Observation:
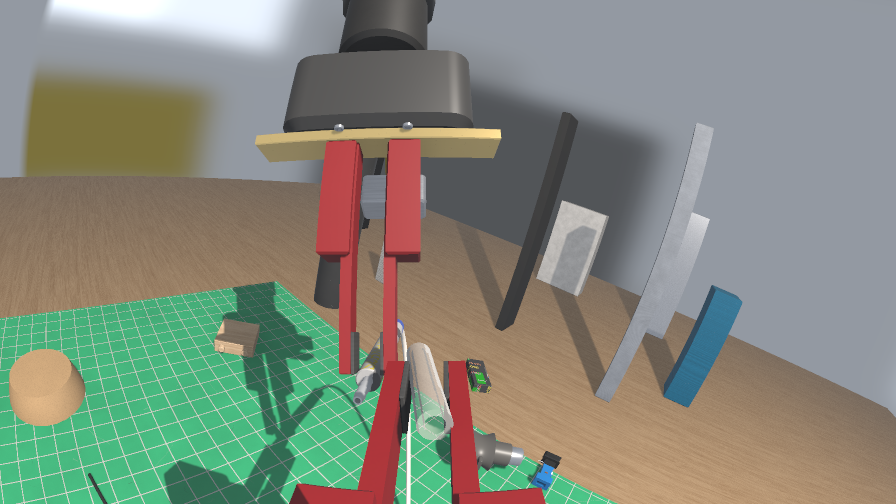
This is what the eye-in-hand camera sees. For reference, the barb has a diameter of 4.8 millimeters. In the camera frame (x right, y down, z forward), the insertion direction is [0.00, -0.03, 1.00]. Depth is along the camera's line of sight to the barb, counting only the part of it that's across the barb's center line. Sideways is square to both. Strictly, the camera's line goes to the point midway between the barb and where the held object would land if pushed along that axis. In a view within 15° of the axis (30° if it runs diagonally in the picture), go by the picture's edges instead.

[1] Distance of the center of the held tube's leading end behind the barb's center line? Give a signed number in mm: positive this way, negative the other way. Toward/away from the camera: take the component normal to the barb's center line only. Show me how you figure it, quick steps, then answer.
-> Leading end at (418, 353), barb at (357, 400)
Gap along the axis ≈ 2.8 mm
Pushed straight on, it lands at (419, 351)
Its miss has a component of 68.6 px toward the viewer
Scale that way ≈ 2.38 px/mm
Offset = 68.6 / 2.38 = 28.8 mm
So: -28.8
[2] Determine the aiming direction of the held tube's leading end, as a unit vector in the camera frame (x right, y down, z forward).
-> [-0.14, -0.05, 0.99]
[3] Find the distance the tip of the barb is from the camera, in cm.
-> 14.7 cm
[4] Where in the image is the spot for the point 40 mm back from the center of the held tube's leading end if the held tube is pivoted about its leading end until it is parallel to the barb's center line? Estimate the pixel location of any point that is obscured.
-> (408, 402)
